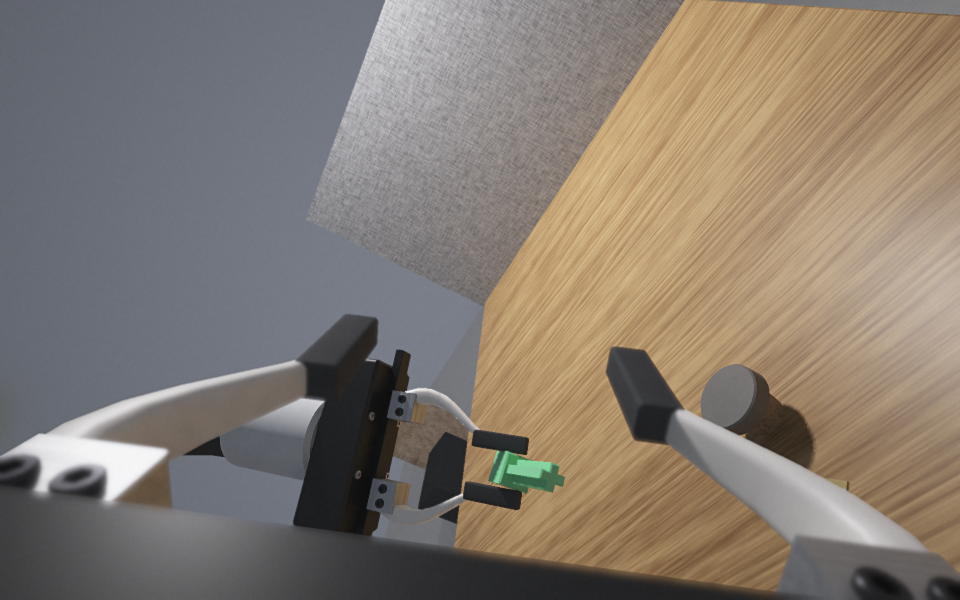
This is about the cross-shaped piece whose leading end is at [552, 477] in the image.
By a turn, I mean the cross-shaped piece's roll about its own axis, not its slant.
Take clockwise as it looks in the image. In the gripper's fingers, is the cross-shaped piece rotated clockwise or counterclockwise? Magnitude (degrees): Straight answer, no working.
clockwise, 9°

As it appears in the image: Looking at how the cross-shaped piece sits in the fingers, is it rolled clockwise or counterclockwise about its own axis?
clockwise

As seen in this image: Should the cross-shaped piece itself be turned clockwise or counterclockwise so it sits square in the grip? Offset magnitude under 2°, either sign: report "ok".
counterclockwise

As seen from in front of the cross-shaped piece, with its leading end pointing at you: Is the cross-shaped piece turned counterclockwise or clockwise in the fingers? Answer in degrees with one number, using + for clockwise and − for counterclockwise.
9
